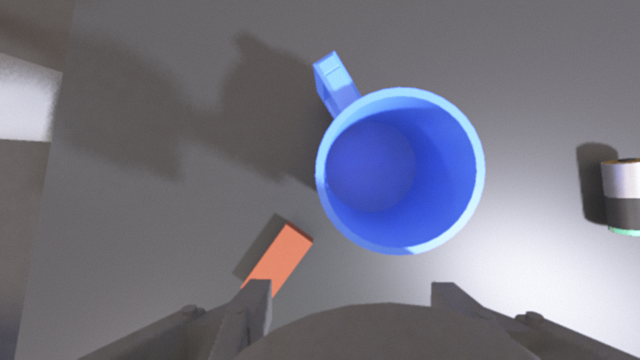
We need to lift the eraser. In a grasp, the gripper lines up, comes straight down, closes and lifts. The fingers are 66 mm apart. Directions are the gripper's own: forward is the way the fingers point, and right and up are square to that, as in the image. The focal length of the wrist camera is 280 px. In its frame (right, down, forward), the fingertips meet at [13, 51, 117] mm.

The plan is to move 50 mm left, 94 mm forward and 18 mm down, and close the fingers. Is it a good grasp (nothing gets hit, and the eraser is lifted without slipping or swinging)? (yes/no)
yes
